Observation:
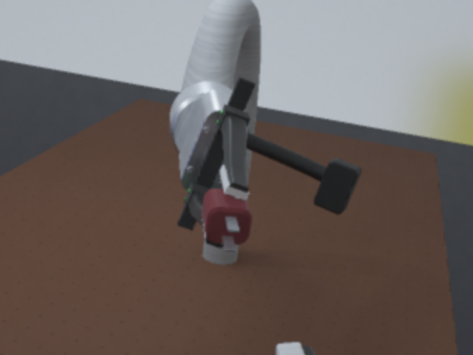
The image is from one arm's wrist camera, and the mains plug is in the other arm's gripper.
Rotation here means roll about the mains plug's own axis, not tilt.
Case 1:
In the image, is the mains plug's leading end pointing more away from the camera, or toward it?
Toward
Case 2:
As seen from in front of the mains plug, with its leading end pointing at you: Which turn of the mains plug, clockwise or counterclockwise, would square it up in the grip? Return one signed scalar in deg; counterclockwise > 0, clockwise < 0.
-15
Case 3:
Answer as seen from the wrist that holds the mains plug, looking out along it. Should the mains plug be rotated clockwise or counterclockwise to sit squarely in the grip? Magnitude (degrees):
Counterclockwise, 15 deg
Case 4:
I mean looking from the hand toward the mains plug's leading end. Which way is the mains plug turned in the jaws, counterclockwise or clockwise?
Clockwise
